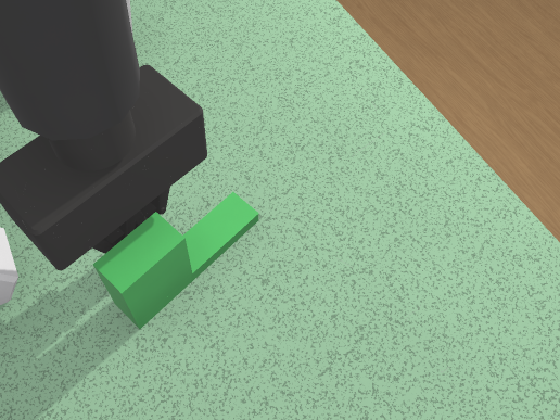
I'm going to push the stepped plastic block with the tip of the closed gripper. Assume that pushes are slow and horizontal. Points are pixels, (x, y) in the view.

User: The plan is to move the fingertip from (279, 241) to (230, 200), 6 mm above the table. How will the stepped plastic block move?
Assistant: It slides, and turns counterclockwise by about 25° (seen from above).
